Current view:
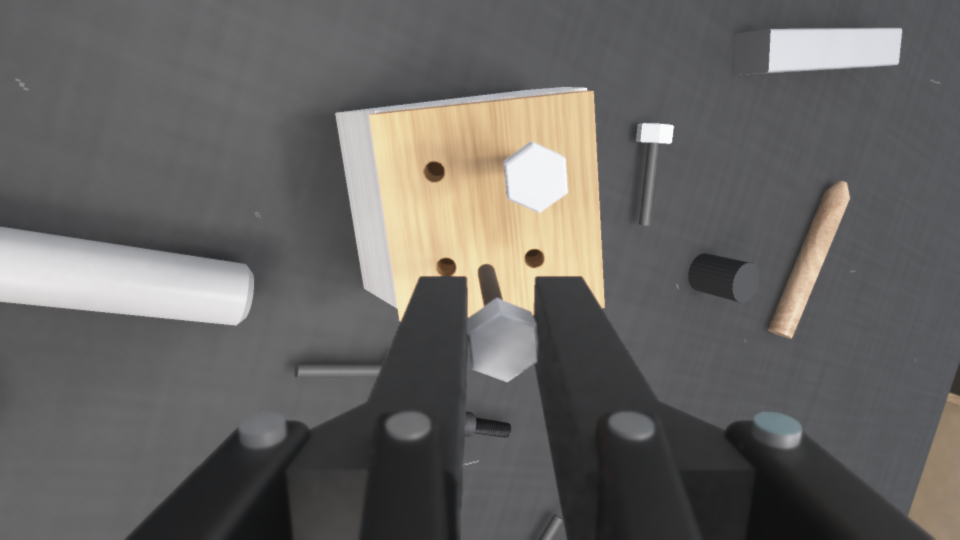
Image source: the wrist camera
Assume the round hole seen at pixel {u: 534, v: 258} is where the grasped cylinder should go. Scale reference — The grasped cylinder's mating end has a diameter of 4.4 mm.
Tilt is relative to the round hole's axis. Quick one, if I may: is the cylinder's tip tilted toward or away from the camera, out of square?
Toward

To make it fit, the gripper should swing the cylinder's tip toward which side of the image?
Right

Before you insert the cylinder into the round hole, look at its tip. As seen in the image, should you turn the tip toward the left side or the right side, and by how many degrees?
The right side, 3 degrees

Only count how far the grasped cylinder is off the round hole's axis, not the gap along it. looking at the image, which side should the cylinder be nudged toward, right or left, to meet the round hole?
right

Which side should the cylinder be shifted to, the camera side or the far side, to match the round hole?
The far side, 2.5 mm.
